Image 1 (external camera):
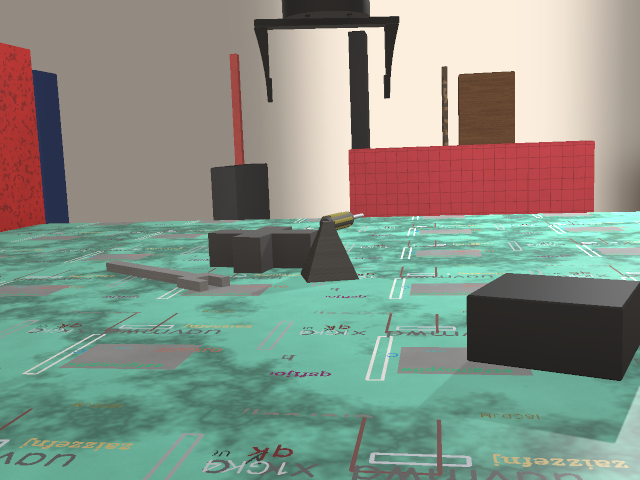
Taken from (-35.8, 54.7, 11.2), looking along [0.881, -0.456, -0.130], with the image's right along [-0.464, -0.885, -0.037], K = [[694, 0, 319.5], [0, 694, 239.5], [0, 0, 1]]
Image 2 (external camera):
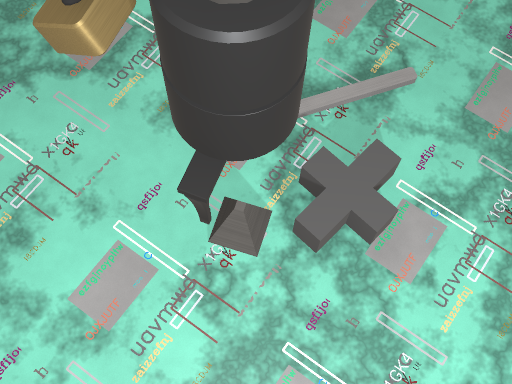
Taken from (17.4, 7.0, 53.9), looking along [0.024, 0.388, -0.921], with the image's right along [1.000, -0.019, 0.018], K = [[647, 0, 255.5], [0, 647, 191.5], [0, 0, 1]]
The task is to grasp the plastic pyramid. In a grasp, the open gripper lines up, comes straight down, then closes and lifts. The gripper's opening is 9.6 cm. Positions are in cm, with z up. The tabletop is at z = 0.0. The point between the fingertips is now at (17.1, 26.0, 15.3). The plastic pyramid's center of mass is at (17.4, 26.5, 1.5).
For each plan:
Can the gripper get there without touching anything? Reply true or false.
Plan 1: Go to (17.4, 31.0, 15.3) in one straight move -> true
